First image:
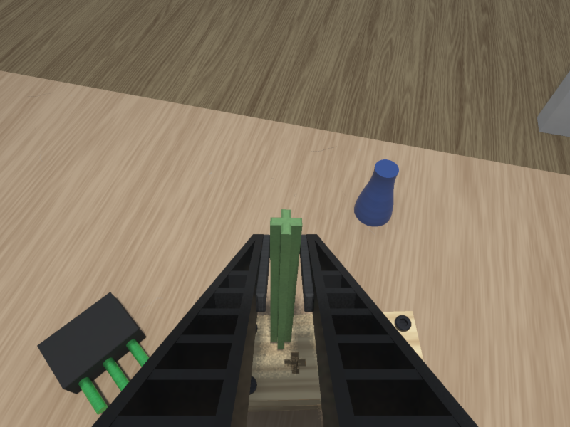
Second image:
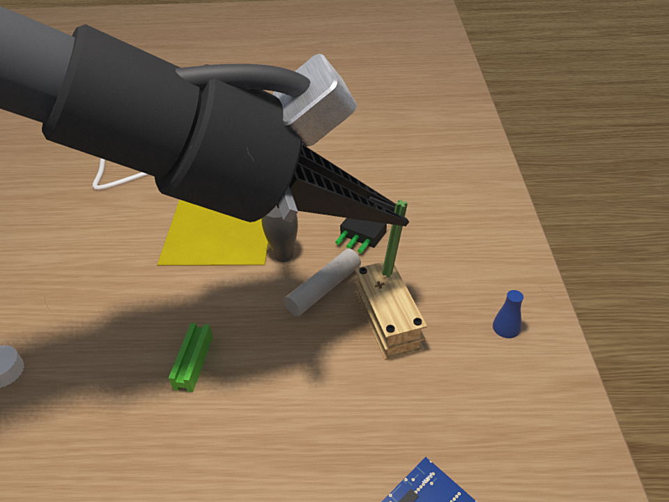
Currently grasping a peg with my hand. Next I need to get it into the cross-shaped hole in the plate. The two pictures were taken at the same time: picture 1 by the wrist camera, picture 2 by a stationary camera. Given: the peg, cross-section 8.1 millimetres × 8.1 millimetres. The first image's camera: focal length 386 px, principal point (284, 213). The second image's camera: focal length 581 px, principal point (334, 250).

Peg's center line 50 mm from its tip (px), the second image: (396, 228)
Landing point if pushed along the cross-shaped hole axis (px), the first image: (280, 342)
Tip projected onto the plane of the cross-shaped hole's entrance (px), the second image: (386, 277)
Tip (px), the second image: (386, 274)
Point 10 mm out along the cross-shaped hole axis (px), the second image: (379, 276)
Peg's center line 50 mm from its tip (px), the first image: (283, 273)
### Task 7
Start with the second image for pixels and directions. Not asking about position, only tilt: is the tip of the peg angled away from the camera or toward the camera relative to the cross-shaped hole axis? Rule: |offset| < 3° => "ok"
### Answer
ok
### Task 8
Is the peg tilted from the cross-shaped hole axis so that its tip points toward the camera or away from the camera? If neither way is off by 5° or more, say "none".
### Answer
none
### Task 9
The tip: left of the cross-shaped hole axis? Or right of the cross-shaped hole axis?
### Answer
Right
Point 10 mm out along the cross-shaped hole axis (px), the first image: (295, 356)
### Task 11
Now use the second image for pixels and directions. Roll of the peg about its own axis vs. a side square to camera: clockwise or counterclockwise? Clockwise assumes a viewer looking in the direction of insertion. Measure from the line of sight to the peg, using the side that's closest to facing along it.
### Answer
Counterclockwise
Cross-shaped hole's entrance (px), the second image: (379, 284)
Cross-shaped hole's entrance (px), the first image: (295, 362)
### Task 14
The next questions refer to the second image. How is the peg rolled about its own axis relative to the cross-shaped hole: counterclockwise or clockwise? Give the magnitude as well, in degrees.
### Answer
Clockwise, 1.8°
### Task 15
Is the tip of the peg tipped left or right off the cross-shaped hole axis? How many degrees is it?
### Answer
Left, 6.5°
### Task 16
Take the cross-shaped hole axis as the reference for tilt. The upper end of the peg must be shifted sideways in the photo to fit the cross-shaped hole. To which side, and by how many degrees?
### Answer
Left, 6.5°
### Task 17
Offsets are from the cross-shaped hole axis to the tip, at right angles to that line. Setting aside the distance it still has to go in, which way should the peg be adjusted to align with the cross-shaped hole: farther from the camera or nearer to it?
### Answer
Nearer
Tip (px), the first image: (280, 339)
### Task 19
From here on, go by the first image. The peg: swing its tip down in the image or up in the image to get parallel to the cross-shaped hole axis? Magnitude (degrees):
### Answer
Up, 6.3°
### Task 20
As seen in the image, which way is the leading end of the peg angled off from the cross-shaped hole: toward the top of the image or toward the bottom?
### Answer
bottom
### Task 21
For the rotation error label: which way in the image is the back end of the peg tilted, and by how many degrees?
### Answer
Right, 1.6°
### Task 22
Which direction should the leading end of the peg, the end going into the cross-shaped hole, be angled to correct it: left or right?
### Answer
right
